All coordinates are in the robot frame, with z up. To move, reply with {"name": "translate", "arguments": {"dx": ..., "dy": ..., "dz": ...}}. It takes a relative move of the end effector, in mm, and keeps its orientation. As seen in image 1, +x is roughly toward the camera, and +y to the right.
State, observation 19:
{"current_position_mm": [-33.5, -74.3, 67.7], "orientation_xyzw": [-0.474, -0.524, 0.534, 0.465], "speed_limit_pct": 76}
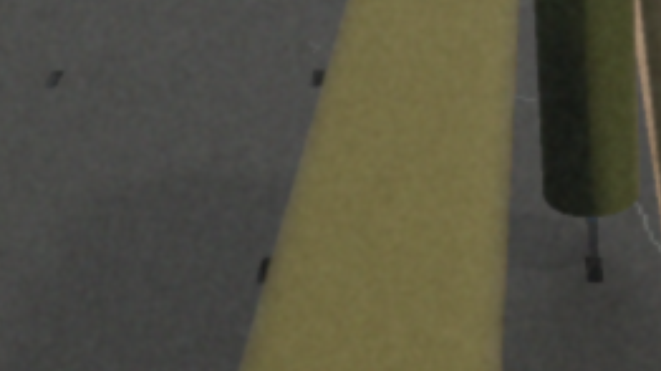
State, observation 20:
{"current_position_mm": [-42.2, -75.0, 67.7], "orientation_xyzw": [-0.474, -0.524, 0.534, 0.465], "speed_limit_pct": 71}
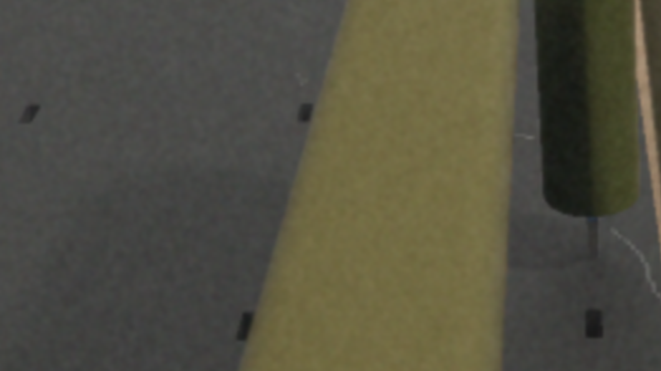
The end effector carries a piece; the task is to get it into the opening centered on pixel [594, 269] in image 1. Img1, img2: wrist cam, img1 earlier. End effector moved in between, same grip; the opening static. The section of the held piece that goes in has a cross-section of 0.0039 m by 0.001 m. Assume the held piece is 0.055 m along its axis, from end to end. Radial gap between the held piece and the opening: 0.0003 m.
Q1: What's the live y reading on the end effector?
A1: -75.0 mm
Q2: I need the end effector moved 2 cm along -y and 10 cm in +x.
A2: {"name": "translate", "arguments": {"dx": 100.0, "dy": -20.0, "dz": 0.0}}
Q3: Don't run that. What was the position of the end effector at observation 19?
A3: [-33.5, -74.3, 67.7]
